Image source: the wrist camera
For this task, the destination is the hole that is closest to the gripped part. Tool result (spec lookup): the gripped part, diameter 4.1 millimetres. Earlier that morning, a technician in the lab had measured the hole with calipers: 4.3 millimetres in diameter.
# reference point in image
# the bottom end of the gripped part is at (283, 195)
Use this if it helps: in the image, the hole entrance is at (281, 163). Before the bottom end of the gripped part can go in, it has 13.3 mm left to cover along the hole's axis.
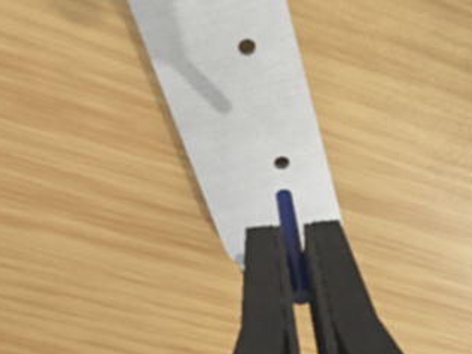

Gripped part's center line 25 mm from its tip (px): (298, 280)
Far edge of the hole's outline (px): (282, 169)
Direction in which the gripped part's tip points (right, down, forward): [-0.01, -0.45, 0.90]
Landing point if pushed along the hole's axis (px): (277, 161)
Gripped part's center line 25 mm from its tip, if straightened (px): (298, 280)

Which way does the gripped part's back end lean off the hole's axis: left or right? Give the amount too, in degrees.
0°

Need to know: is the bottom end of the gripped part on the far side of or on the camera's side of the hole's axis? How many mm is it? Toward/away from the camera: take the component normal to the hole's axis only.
Camera's side, 0.7 mm
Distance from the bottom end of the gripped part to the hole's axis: 1.1 mm
